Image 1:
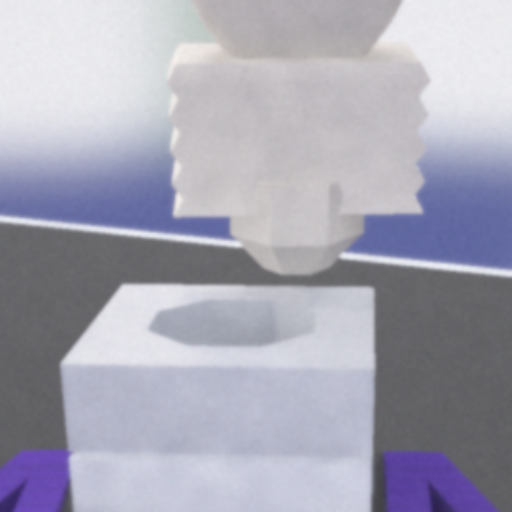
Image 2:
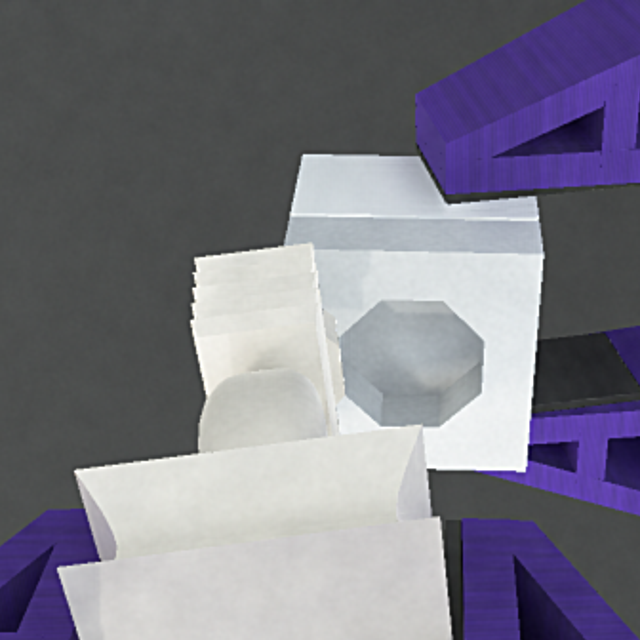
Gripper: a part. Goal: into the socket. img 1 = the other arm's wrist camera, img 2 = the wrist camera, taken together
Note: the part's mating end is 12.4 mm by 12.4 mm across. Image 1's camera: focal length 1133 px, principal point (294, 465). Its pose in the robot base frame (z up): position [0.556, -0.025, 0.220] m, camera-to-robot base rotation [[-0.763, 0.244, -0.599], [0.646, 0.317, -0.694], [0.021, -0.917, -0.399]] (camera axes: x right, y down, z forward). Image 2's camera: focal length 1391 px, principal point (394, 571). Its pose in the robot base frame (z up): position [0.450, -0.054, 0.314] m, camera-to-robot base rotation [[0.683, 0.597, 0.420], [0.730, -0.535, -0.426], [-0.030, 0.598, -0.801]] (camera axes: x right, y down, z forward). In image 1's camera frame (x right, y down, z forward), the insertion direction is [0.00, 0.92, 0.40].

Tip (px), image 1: (295, 263)
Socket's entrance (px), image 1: (233, 321)
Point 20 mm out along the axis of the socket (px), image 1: (227, 80)
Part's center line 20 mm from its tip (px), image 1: (296, 46)
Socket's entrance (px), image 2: (411, 365)
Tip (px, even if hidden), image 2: (272, 330)
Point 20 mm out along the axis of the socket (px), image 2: (407, 479)
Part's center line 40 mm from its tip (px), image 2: (280, 586)
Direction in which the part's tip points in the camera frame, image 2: [-0.09, -0.61, 0.79]
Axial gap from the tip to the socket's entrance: 2.0 mm
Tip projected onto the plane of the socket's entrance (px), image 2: (274, 320)
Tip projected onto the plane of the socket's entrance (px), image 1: (295, 283)
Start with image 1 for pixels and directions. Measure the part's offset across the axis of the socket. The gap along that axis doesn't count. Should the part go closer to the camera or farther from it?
Closer
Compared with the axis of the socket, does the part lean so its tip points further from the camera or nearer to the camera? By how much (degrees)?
Further, 6 deg
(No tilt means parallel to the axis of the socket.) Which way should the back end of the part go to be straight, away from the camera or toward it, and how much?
Away from the camera, 6 degrees.
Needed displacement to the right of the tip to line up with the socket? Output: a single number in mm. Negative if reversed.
-5.8
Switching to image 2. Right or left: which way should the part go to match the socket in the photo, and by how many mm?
Right, 13.8 mm
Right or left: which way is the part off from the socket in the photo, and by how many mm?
Left, 13.8 mm
